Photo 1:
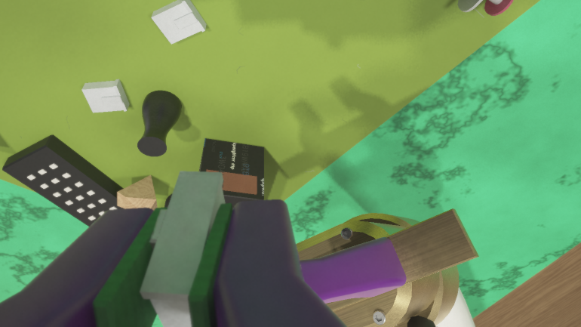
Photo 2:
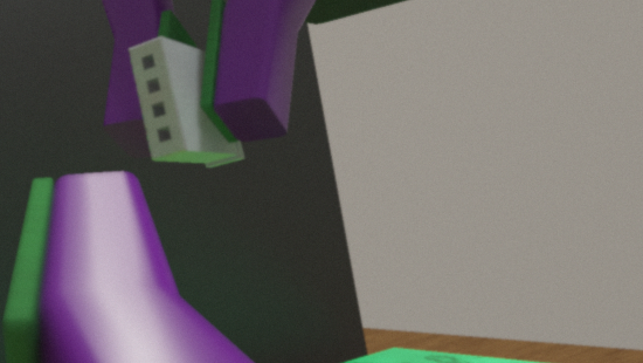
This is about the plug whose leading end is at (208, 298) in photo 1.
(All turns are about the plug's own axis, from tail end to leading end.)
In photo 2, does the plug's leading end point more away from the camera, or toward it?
toward
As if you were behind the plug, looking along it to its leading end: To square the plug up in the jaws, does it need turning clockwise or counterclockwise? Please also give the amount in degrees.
counterclockwise, 6°
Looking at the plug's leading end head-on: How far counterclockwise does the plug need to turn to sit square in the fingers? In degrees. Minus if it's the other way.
-6
